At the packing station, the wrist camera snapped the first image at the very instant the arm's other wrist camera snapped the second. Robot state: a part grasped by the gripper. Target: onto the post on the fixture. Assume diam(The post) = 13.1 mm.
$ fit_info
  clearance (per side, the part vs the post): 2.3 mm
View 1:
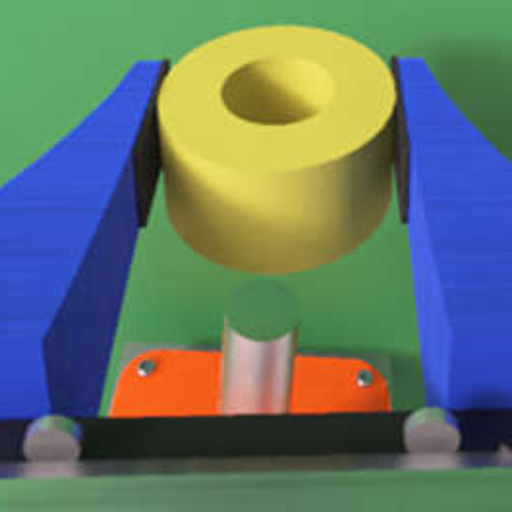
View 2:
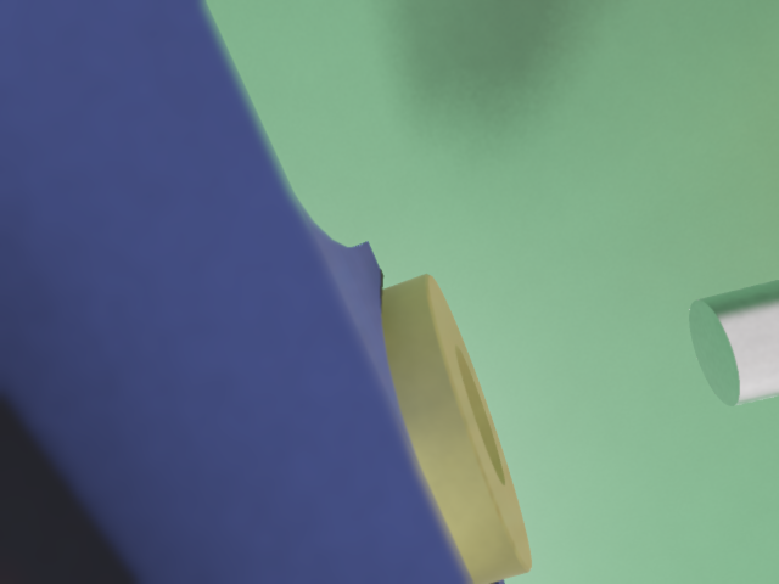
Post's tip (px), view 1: (263, 308)
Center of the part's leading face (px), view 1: (279, 183)
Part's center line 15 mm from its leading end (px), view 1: (278, 104)
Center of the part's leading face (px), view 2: (480, 413)
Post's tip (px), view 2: (712, 352)
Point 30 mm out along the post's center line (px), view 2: (469, 410)
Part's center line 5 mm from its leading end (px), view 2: (441, 425)
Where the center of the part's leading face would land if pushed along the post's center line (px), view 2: (722, 355)
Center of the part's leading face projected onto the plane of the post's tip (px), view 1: (267, 322)

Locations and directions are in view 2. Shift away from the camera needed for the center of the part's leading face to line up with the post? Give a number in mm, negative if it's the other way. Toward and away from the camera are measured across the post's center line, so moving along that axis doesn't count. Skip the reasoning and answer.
+2.8

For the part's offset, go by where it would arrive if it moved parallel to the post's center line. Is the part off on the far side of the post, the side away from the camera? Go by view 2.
No

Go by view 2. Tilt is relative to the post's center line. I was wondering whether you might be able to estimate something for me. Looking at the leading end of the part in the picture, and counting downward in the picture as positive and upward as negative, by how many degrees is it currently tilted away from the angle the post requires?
-5°

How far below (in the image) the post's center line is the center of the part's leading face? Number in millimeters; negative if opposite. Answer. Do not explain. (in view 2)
+0.6

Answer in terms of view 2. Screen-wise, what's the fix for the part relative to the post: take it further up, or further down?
Take it further up on the screen.

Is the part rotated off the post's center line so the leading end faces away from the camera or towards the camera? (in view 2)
Towards

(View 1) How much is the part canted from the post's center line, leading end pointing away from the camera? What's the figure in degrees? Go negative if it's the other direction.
+1

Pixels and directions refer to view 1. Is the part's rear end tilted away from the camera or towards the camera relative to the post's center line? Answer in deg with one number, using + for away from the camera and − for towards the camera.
-1
